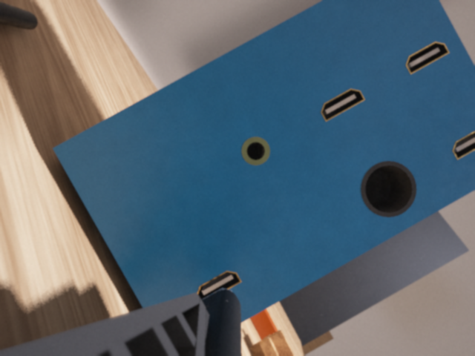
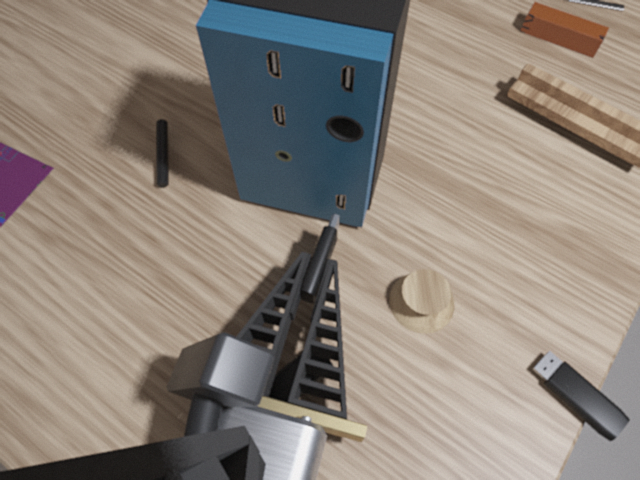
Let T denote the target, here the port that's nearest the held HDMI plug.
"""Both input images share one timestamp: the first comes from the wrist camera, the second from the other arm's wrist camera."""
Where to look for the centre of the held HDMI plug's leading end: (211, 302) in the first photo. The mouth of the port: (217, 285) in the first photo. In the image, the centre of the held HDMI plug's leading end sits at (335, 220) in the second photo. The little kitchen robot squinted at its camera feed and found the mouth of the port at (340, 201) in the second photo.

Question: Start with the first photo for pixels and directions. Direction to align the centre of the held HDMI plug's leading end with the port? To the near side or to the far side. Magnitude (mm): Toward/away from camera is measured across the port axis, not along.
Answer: 1.0 mm to the near side

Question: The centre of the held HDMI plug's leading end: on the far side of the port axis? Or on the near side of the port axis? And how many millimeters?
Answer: 1.0 mm to the far side

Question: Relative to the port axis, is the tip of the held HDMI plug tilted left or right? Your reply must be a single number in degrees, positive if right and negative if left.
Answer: 2

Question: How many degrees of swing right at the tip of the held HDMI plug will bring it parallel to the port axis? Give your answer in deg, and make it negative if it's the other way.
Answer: -2

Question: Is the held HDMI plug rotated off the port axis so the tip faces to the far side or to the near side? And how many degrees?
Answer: 3° to the far side

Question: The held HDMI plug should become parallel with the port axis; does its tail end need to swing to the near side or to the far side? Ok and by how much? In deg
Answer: 3° to the far side
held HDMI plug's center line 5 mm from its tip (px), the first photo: (209, 309)
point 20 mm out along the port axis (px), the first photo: (214, 312)
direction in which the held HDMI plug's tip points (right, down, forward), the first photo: [0.00, 0.05, 1.00]
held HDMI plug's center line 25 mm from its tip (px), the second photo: (321, 257)
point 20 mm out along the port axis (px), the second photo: (331, 230)
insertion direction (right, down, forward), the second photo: [0.26, -0.86, 0.45]
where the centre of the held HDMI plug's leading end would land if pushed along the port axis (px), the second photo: (340, 203)
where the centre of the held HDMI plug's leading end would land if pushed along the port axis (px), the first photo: (213, 288)

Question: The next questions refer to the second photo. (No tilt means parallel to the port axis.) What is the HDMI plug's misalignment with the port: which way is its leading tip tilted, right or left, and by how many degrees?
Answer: Right, 3 degrees

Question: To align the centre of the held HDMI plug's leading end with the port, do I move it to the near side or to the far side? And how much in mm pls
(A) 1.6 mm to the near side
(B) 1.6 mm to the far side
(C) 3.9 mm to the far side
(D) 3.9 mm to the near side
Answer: A

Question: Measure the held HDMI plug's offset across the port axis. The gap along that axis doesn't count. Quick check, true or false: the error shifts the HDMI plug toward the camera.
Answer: False
